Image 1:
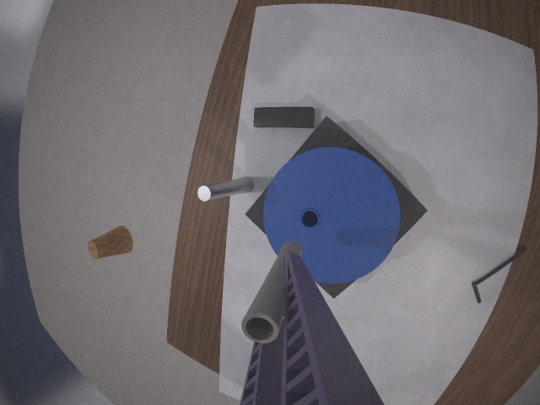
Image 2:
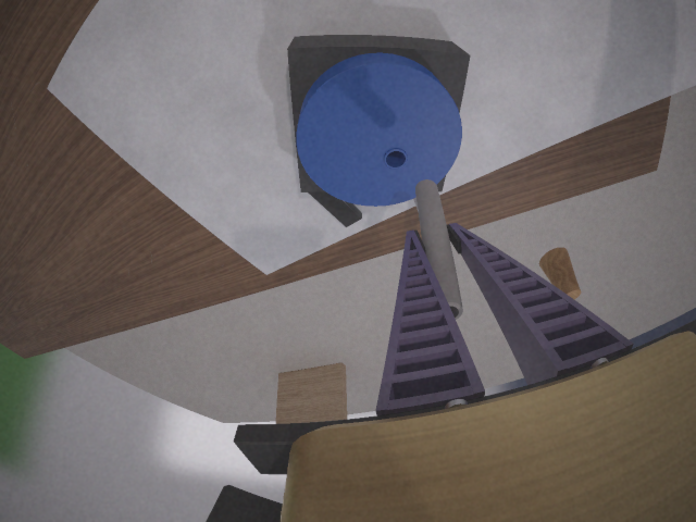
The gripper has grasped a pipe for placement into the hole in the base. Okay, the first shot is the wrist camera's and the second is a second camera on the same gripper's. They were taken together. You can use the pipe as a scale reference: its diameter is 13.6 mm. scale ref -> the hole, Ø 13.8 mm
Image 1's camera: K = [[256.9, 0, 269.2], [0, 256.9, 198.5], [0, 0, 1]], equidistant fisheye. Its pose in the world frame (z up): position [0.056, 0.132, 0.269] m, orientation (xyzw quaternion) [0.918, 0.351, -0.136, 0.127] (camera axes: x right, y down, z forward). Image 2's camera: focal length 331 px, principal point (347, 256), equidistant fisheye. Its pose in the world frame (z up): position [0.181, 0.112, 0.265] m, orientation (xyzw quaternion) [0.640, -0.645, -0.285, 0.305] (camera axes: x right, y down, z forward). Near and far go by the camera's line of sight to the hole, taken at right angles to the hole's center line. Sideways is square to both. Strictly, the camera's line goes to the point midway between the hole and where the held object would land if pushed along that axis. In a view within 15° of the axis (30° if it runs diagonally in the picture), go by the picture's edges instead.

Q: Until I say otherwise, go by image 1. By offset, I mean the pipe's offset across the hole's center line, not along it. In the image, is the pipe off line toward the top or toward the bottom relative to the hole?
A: Toward the bottom
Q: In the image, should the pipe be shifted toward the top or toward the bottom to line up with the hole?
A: Toward the top
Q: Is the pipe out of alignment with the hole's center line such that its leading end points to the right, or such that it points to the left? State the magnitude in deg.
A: Left, 8 degrees
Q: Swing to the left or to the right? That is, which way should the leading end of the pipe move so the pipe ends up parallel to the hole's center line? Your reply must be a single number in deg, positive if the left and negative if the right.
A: -8
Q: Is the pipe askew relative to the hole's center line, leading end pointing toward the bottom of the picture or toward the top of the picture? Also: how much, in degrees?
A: Down, 2 degrees
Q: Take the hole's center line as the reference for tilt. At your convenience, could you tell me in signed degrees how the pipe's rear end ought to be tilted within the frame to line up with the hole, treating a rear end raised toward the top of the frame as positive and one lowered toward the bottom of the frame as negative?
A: -2°
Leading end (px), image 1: (291, 250)
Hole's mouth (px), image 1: (309, 219)
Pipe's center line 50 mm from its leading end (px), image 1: (279, 282)
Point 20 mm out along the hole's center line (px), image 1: (304, 224)
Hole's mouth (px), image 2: (395, 159)
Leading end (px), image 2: (426, 189)
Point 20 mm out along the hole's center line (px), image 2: (400, 175)
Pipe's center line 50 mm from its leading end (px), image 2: (436, 245)
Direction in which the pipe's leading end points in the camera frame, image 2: [0.08, -0.69, 0.72]
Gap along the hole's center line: 41.6 mm
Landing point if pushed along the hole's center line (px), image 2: (413, 152)
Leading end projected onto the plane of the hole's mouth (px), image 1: (305, 234)
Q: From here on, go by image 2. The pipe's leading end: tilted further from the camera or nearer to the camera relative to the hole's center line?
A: Further
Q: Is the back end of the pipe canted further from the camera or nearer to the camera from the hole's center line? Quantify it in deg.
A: Nearer, 7 degrees
